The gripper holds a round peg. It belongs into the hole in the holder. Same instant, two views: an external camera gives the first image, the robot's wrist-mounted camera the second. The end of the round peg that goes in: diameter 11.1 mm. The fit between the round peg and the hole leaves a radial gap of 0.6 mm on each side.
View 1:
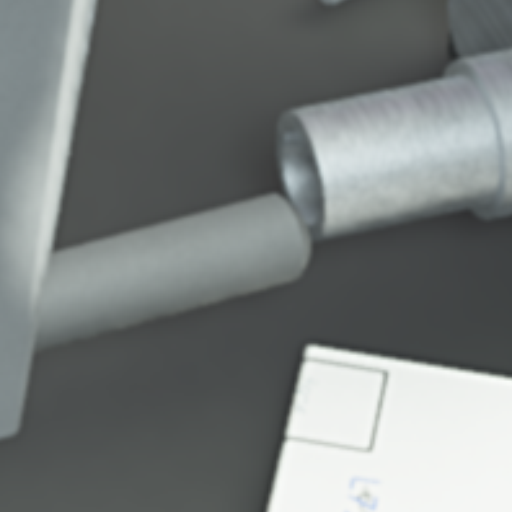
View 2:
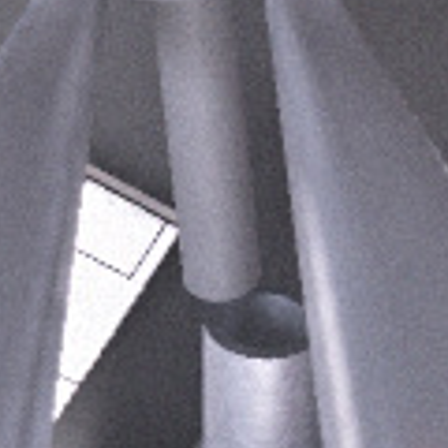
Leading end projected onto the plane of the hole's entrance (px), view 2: [223, 301]
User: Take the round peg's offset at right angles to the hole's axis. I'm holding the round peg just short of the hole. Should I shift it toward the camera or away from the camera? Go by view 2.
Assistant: I should shift it toward the camera.
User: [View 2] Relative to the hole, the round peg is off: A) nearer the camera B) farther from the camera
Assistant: B
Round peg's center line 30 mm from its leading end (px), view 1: [78, 293]
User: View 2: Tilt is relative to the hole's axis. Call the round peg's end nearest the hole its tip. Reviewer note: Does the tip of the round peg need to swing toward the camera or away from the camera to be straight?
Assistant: The tip needs to swing 2° toward the camera.
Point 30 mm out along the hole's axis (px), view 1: [74, 224]
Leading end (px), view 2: [223, 286]
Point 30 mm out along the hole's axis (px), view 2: [266, 121]
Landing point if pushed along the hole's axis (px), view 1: [314, 229]
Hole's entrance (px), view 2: [263, 320]
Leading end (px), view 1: [296, 233]
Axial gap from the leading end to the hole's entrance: 2.5 mm
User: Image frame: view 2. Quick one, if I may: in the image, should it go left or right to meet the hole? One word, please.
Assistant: right
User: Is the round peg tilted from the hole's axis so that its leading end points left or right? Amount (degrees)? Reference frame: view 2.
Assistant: Right, 6°
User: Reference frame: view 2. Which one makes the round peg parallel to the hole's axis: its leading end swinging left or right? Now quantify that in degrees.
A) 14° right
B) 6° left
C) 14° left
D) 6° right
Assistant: B
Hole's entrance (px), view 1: [300, 176]
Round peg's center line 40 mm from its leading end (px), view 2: [195, 28]
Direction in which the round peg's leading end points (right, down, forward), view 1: [0.87, -0.28, 0.42]
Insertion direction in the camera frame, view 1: [0.91, -0.23, 0.33]
